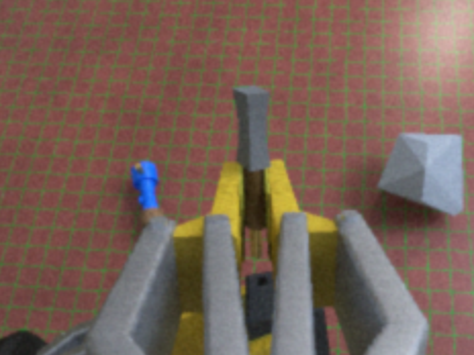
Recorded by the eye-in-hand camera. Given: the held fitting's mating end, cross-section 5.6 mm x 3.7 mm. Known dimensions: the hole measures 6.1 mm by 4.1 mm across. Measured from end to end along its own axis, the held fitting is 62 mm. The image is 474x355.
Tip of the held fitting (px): (256, 255)
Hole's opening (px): (261, 281)
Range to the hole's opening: 20.6 cm
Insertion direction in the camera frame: [0.14, 0.87, 0.48]
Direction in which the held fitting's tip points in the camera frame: [0.01, 0.90, 0.44]
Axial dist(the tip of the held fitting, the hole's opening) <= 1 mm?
No
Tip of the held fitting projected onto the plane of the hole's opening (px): (261, 281)
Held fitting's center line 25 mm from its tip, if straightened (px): (244, 196)
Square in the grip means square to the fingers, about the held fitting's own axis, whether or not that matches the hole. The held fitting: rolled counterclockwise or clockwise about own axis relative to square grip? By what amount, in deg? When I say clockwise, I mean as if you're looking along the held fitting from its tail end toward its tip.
Can't tell exactly from this view: probably between 4 degrees clockwise and 55 degrees counterclockwise. I'd look again from closer, or from another side.
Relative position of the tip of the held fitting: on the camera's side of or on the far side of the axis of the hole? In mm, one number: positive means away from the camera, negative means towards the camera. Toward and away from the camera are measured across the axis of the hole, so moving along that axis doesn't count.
0
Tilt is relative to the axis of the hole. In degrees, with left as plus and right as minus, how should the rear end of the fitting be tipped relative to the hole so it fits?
+8°
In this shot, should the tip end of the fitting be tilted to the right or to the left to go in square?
It should be tilted to the right.
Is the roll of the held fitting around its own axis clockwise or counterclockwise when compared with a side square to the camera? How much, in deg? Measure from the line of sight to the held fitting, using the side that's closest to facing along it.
Can't tell exactly from this view: somewhere between 13 degrees counterclockwise and 72 degrees counterclockwise. I'd look again from closer, or from another side.
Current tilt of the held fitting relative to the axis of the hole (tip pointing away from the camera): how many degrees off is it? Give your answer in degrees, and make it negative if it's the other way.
-1
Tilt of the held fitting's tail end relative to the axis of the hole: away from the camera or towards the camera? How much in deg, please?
1 degree away
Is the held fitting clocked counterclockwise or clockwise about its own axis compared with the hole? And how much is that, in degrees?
Can't tell exactly from this view: probably between 4 degrees counterclockwise and 63 degrees counterclockwise. A closer look or another angle would help.
